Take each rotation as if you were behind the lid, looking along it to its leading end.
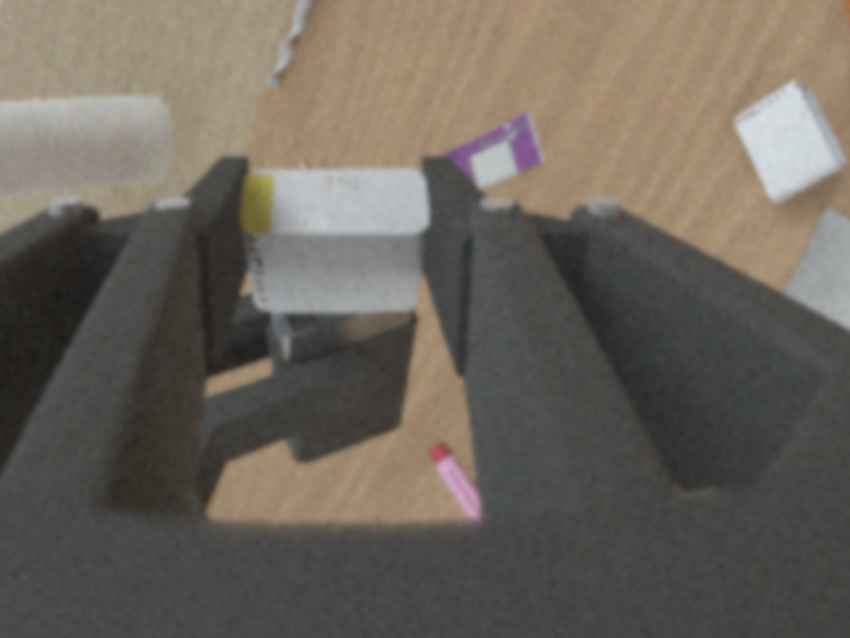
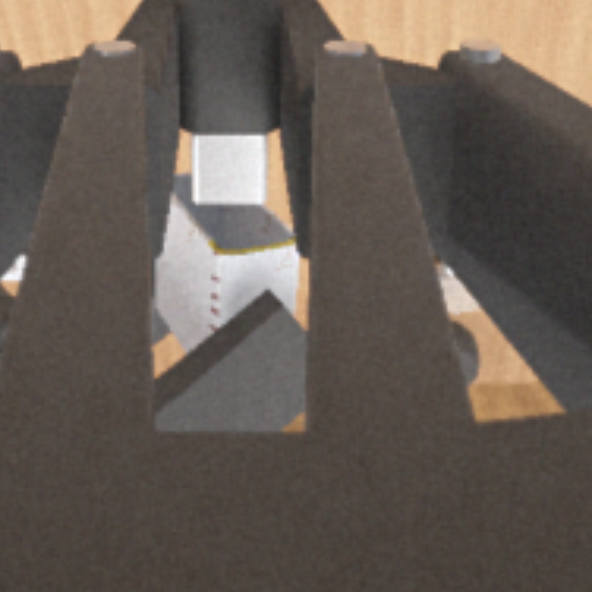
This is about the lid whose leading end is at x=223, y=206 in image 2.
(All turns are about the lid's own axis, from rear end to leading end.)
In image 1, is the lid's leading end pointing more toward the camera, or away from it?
away
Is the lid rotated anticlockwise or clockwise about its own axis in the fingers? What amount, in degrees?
0°
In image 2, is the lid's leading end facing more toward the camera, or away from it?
toward
